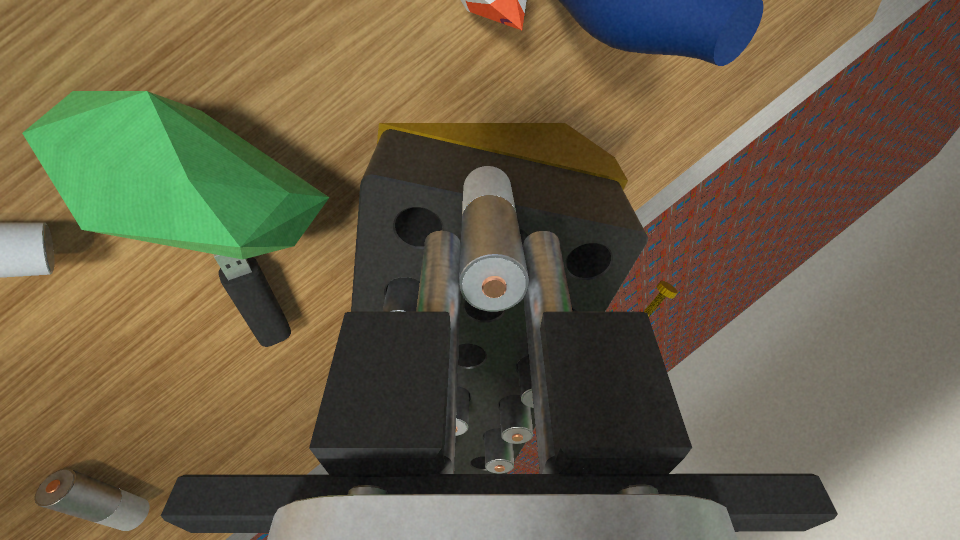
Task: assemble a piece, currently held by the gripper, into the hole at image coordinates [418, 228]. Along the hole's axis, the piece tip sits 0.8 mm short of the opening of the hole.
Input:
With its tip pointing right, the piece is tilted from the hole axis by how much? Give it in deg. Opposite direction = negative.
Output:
0
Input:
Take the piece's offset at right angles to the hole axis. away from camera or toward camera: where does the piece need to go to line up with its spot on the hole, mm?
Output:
away from camera, 17.5 mm
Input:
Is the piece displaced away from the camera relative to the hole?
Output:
No
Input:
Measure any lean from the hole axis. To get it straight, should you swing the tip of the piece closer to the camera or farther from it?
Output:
closer
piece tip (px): (487, 188)
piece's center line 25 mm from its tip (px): (489, 227)
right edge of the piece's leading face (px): (510, 191)
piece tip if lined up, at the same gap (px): (418, 230)
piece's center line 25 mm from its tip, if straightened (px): (488, 236)
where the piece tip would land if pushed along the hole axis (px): (487, 187)
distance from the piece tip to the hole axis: 26.7 mm
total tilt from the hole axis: 6°
